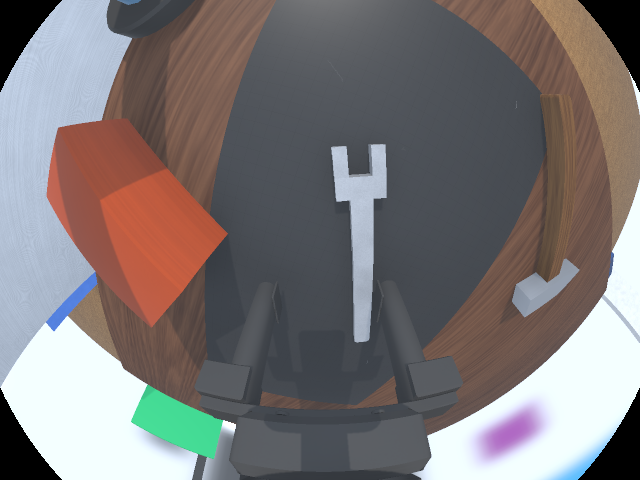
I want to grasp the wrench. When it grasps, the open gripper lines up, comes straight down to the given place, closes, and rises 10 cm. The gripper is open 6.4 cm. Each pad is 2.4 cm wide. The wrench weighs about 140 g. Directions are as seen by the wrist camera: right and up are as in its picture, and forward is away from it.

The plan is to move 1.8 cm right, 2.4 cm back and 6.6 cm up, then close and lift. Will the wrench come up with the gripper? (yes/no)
yes

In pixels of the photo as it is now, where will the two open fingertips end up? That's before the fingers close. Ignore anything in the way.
(304, 189) and (413, 190)
